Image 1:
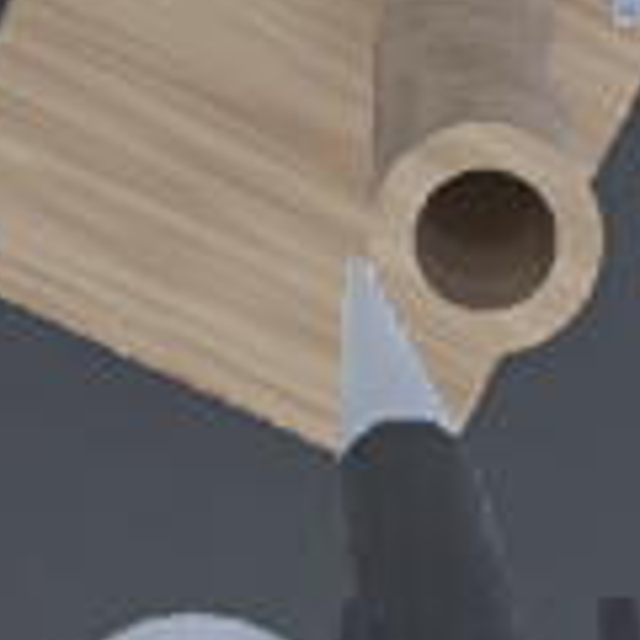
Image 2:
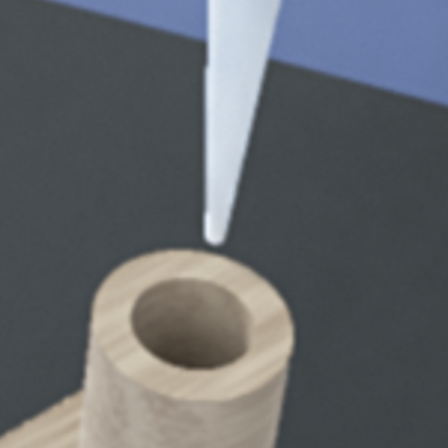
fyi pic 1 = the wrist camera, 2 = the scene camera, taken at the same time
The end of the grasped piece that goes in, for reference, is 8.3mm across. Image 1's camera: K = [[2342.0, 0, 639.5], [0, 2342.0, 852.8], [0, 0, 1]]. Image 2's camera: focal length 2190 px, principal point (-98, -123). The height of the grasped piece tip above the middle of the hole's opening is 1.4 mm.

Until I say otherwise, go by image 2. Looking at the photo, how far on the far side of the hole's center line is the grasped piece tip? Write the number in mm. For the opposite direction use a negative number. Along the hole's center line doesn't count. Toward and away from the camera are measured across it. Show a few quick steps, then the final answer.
Image 2: leading end at (215, 236), hole at (192, 323)
Image 1: leading end at (357, 267), hole at (485, 241)
Let g be the gap along the axis, d the offset away from image 2's camera, and s the offset to the right in image 2
s ≈ 1.0 mm
In image 2 it looks 8.4 mm out along the axis: 0.69 g + 0.73 d = 8.4
In image 1 it looks -10.3 mm across the axis (right is positive): -0.99 d - 0.13 s = -10.3
Solving: g = 1.3 mm, d = 10.3 mm
=> 10.3
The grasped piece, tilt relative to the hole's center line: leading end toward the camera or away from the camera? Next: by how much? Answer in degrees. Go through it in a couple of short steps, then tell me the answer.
If it were straight, the grasped piece would be seen about 46° from end-on
It's seen about 41° from end-on
Its back end leans 46 - 41 = 5° toward the camera, so its leading end points away from the camera
=> Away, 5°
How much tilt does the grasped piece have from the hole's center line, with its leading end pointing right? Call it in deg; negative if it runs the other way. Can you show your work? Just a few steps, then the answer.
Leading end at (215, 236)
20 mm back along its center line: (233, 89)
If it were straight, that would be at (238, 79)
The difference has a component of 3.8 px left
At about 11.19 px/mm, that's 3.8 / 11.19 = 0.3 mm
Its back end leans asin(0.3 / 20) = 1° that way, so its leading end points right
=> 1
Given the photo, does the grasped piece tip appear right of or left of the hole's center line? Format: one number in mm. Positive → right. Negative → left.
1.0
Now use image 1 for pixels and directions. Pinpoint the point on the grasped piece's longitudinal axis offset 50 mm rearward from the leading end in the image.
(409, 496)
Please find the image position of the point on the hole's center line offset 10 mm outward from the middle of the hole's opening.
(490, 277)
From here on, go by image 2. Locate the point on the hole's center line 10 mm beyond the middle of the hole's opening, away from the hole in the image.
(203, 246)
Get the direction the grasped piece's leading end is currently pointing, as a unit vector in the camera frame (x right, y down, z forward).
[0.01, 0.77, 0.64]
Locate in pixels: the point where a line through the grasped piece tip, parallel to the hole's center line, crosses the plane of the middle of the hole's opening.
(213, 246)
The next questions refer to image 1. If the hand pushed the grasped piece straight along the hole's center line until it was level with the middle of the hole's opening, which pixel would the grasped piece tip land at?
(357, 262)
